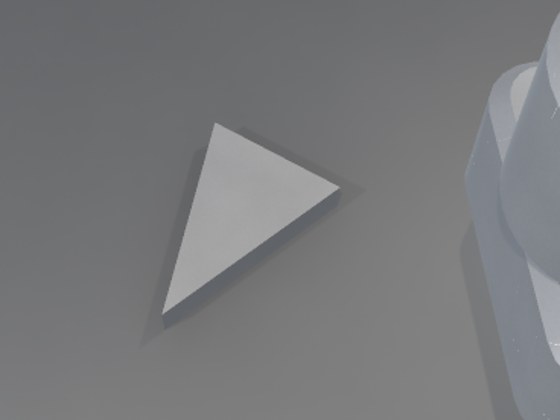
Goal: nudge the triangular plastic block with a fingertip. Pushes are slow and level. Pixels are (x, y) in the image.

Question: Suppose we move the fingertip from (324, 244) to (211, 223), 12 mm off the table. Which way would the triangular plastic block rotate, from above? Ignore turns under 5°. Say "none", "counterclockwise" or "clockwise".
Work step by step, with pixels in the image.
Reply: In the image, it goes mostly left.
The center of mass is at (240, 213).
The push's line passes below the center of mass.
Pushing left, below the center of mass, turns it clockwise.
Answer: clockwise
